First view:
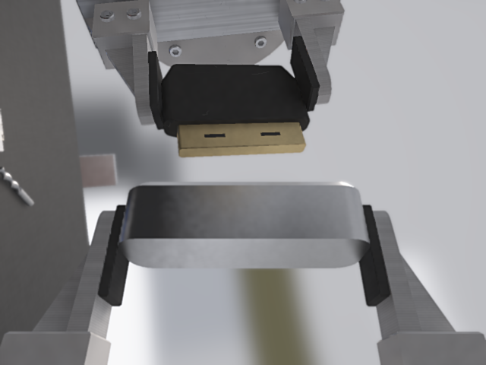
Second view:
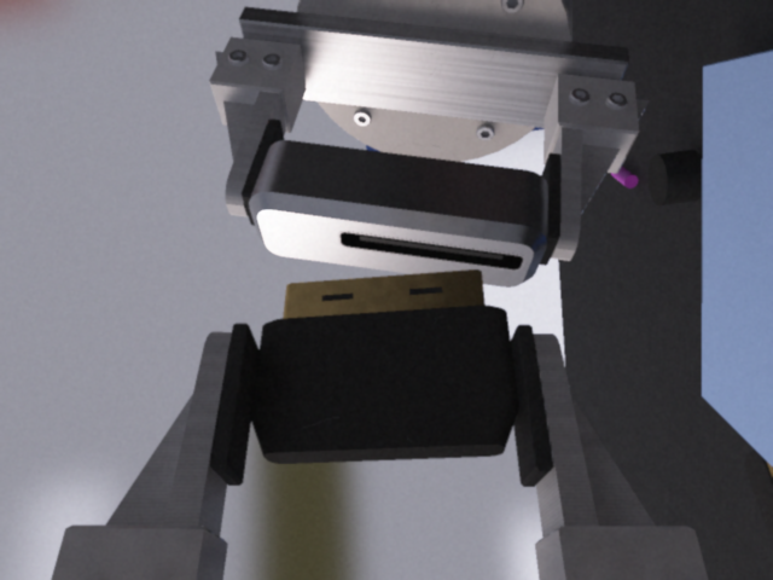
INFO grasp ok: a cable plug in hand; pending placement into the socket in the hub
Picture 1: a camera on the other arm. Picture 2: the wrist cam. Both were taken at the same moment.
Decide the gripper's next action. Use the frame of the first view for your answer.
Tilt the cable plug's rear end 9.2 degrees right, pivoting on its leading end. Twist it 8.4 degrees clockwise, as seen from its rear end. Shift the cable plug 7 mm left and 4 mm to the far side. Then push it straight in.

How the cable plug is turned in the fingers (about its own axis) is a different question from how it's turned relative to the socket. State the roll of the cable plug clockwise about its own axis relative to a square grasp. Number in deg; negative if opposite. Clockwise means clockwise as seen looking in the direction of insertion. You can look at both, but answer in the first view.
-8.4
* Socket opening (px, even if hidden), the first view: [216, 194]
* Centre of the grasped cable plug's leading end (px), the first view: [244, 150]
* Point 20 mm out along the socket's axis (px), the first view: [219, 134]
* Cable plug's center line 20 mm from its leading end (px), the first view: [233, 97]
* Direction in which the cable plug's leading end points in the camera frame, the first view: [0.16, 0.84, -0.51]
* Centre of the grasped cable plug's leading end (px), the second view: [383, 281]
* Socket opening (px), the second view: [430, 251]
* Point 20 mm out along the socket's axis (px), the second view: [416, 343]
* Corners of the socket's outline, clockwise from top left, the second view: [339, 231], [524, 256], [519, 270], [341, 245]
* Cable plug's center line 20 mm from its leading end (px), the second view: [382, 388]
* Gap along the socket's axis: 11 mm
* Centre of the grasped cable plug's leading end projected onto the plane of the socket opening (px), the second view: [392, 233]
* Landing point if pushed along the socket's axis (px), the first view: [244, 185]

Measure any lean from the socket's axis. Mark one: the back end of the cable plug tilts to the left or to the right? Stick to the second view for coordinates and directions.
right
